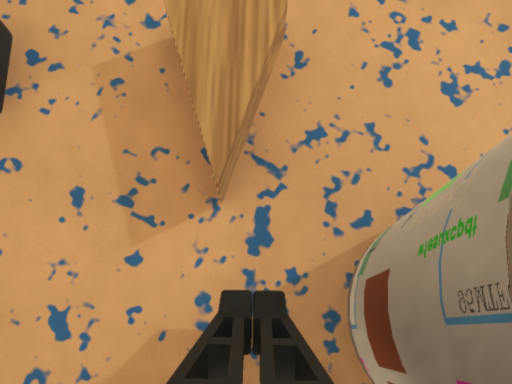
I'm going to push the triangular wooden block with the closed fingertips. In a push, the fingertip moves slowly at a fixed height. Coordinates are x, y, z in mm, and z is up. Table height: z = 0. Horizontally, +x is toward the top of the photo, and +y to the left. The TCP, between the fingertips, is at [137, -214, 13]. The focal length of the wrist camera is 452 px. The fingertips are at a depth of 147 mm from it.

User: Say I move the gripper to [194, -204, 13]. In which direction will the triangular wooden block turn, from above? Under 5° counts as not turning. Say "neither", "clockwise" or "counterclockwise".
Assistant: clockwise

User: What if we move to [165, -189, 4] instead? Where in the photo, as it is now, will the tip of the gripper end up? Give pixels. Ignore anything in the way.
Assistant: [181, 229]

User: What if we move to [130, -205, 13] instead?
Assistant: [223, 330]

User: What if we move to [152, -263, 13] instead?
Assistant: [398, 262]
